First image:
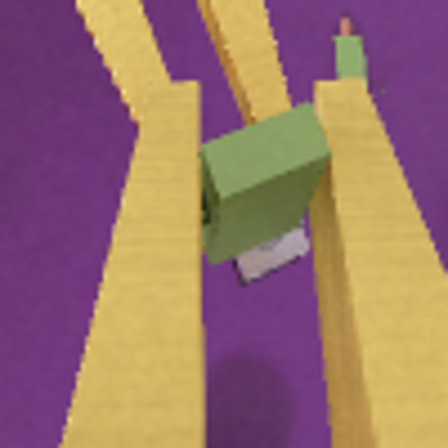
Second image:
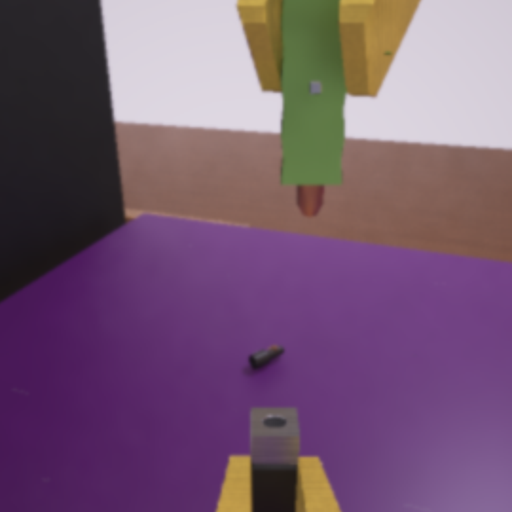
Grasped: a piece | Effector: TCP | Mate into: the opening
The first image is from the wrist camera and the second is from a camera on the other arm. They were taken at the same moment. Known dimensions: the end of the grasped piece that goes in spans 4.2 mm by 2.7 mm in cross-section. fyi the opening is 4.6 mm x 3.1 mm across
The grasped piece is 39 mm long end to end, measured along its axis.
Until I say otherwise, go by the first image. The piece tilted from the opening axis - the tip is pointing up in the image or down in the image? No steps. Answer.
down

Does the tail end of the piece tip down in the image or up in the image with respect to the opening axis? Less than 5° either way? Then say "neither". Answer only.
neither

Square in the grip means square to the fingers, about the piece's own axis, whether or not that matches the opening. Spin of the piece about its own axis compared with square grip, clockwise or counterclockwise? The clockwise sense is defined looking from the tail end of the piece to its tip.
counterclockwise

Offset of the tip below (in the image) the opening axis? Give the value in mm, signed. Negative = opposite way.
2.9

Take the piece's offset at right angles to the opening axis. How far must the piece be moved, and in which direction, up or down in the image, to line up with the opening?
2.9 mm up

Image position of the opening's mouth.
x=266, y=234

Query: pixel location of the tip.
x=246, y=233

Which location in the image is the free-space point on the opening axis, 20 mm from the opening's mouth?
x=274, y=219

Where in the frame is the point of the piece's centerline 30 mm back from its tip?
x=260, y=174

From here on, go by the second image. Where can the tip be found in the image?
x=309, y=214

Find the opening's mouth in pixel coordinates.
x=274, y=421

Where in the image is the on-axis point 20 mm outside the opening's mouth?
x=277, y=331

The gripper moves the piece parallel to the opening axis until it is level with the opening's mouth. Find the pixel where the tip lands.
x=298, y=417

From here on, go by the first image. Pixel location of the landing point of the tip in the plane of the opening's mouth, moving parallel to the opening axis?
x=237, y=260

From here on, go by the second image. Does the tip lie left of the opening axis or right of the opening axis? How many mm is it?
right, 4.4 mm
